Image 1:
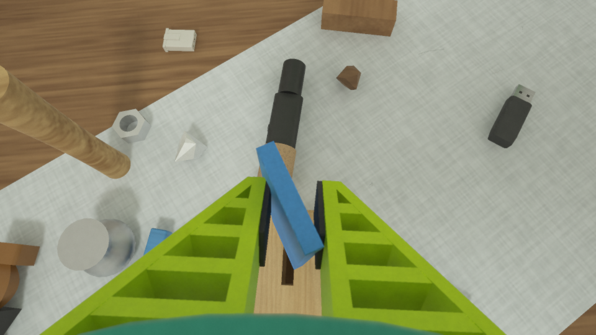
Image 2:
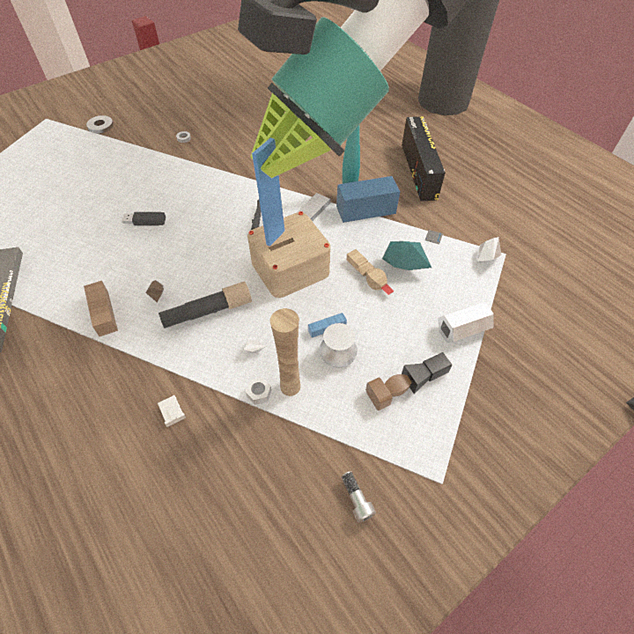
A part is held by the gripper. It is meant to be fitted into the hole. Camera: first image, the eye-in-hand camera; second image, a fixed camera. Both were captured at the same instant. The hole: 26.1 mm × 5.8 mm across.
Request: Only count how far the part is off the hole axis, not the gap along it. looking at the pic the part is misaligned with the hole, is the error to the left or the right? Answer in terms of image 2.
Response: to the left
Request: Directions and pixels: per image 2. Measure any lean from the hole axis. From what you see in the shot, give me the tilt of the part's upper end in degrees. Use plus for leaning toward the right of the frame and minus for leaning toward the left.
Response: -2°
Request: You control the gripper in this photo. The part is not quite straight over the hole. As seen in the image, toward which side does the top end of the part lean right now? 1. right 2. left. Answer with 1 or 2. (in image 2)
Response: 2
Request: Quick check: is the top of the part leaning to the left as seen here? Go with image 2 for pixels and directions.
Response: Yes.
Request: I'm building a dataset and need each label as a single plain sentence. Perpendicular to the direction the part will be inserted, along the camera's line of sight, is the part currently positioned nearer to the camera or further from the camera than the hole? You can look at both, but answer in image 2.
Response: It is positioned nearer to the camera.
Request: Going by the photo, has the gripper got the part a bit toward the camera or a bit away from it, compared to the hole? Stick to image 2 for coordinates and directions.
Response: A bit toward the camera, 3 mm.
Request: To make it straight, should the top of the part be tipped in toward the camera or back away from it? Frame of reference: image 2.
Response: It should be tipped 2 degrees in toward the camera.
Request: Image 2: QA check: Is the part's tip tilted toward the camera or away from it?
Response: The tip is tilted 2° toward the camera.
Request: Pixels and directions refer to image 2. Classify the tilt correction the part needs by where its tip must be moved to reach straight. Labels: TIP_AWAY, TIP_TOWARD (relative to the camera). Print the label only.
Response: TIP_AWAY
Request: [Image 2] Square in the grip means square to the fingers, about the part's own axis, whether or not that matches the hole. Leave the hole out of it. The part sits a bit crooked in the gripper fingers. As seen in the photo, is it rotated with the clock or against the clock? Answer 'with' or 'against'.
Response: against
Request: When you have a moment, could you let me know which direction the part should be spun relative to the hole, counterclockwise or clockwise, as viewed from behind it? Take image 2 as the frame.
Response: Clockwise
